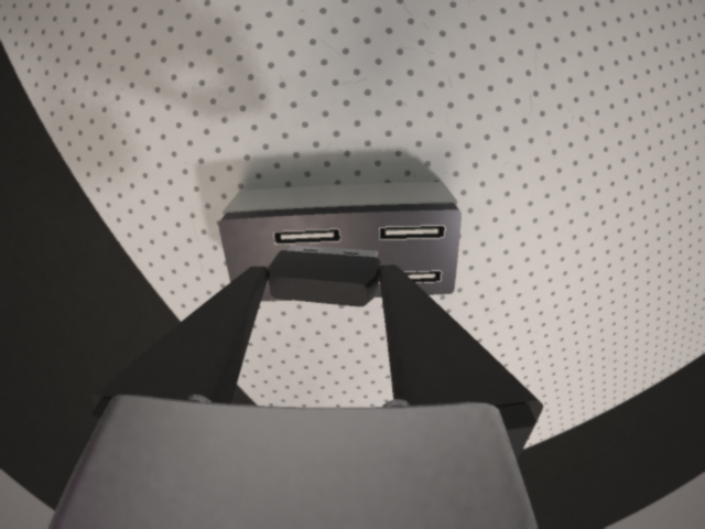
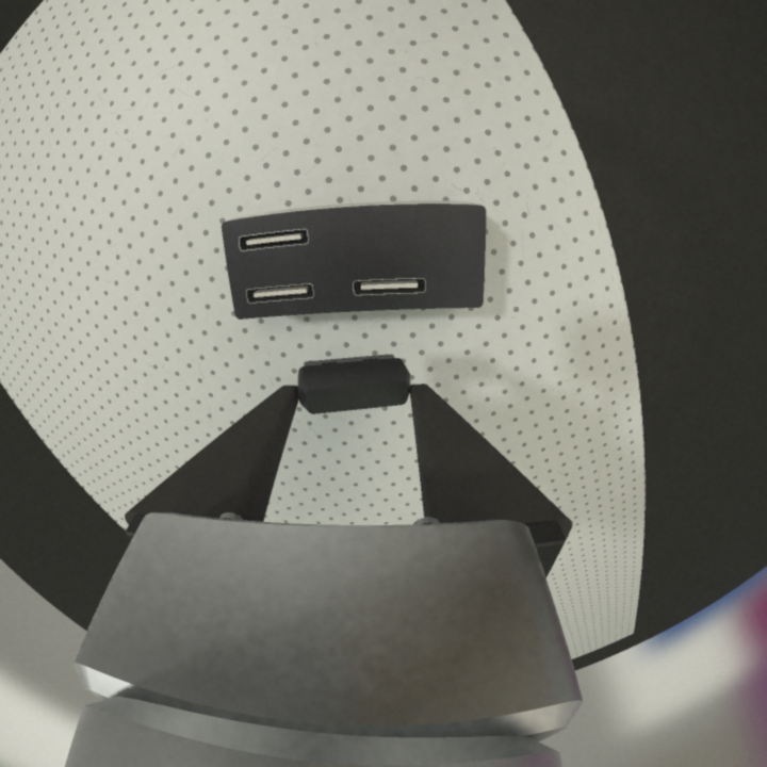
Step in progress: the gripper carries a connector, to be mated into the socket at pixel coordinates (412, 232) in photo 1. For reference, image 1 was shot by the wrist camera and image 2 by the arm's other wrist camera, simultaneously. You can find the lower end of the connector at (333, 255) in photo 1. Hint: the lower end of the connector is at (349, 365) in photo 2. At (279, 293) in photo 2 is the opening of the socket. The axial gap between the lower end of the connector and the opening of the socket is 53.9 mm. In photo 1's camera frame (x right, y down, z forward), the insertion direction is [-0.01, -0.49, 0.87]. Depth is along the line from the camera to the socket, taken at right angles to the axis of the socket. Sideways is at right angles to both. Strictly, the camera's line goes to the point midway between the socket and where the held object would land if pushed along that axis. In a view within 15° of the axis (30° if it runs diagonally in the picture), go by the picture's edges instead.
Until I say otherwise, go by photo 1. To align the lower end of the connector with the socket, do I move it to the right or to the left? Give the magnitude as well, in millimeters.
Right, 36.1 mm
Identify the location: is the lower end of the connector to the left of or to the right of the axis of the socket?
Left
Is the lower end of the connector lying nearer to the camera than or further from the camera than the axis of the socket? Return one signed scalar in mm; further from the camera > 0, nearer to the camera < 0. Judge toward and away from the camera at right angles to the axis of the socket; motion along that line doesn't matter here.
-21.3
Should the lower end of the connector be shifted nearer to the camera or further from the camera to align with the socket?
Further
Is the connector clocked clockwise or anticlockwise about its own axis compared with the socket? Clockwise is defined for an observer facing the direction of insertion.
Clockwise
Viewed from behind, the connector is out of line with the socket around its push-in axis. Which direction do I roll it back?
Counterclockwise
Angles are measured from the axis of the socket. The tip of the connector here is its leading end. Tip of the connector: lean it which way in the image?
Left
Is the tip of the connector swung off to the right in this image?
Yes.
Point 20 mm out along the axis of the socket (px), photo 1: (418, 249)
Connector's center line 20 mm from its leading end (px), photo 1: (320, 283)
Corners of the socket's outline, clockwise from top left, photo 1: (379, 227), (445, 225), (444, 237), (379, 239)
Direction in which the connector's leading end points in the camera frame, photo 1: [0.17, -0.49, 0.85]
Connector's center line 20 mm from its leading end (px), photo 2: (355, 390)
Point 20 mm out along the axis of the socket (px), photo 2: (268, 304)
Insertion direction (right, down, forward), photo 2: [-0.01, -0.48, 0.88]
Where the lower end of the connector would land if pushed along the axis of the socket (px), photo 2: (357, 319)
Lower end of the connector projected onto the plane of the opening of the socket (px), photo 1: (337, 205)
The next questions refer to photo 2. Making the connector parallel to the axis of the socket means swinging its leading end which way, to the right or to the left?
Right
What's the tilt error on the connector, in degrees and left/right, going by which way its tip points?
8.5° left
